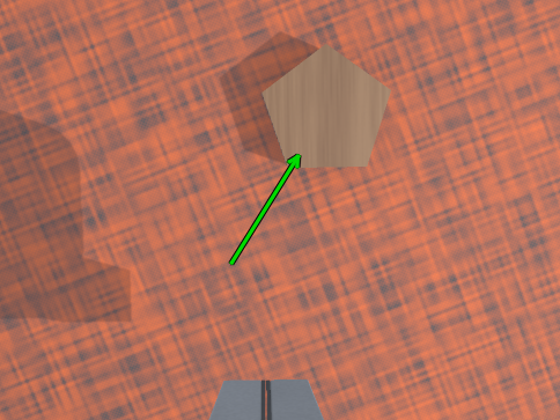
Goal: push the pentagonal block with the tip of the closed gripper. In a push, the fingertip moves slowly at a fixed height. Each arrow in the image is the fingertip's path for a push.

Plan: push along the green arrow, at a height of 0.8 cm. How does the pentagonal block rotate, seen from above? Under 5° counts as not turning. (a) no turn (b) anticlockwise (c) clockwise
a

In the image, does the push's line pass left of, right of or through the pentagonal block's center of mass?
Through it

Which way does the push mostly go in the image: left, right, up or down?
up
